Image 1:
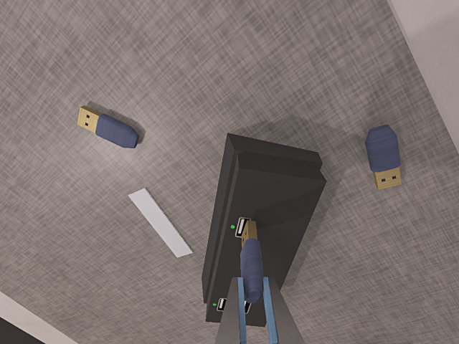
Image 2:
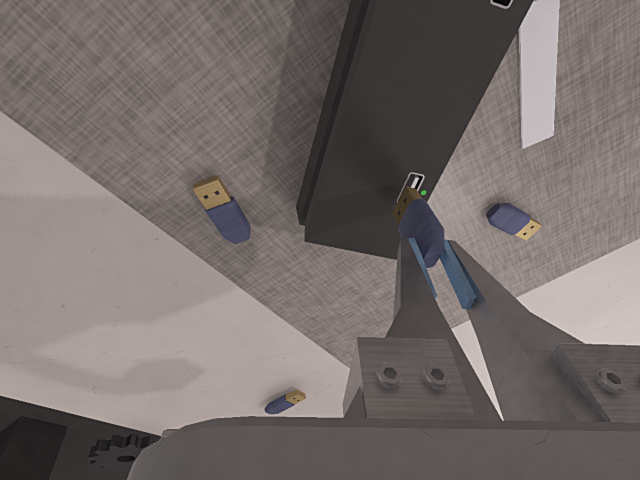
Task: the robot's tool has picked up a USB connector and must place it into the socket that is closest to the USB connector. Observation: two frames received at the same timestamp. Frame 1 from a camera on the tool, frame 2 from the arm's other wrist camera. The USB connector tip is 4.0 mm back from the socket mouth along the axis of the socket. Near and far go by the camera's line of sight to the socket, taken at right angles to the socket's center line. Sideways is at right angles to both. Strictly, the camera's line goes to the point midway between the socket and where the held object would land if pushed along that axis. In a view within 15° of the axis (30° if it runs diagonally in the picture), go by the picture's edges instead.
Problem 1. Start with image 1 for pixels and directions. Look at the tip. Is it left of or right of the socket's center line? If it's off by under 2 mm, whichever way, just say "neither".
right

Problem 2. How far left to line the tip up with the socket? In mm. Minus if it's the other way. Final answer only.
2.8

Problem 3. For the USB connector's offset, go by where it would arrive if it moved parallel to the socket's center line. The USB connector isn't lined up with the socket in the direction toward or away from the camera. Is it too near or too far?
Too near

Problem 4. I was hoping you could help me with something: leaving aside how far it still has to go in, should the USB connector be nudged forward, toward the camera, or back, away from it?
back

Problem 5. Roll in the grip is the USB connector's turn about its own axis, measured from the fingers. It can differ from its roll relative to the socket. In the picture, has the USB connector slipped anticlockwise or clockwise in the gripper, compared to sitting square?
clockwise

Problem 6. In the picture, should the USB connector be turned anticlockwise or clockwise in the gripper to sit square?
anticlockwise

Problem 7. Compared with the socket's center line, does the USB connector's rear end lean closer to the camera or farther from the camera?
farther

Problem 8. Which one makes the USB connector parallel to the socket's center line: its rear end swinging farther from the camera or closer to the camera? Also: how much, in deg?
closer, 5°

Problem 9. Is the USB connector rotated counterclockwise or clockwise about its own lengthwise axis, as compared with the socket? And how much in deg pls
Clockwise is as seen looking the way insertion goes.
clockwise, 2°

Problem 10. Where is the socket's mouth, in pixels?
(242, 227)

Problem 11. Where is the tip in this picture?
(248, 228)

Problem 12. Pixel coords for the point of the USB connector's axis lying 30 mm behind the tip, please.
(252, 283)

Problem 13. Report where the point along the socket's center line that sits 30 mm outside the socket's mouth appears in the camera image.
(246, 276)

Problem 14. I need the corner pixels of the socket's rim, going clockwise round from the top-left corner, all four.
(240, 217), (250, 219), (245, 237), (235, 236)

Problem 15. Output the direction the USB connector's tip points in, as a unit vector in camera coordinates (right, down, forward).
[0.01, -0.57, 0.82]

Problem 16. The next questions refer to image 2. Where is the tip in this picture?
(404, 201)

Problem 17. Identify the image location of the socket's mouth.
(410, 189)

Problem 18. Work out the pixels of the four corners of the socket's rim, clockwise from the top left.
(410, 173), (423, 176), (409, 204), (397, 201)

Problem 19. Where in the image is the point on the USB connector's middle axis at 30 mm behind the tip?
(427, 245)

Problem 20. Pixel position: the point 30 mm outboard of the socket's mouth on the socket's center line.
(430, 236)

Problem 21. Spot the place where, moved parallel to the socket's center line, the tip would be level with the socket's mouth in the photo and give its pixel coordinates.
(402, 195)

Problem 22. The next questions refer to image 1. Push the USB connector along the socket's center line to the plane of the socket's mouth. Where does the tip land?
(247, 223)

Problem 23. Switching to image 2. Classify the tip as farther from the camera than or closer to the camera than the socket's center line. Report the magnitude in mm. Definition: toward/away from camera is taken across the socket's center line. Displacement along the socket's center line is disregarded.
farther, 1.3 mm

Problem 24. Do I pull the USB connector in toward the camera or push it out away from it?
Pull it in toward the camera, 1.3 mm.
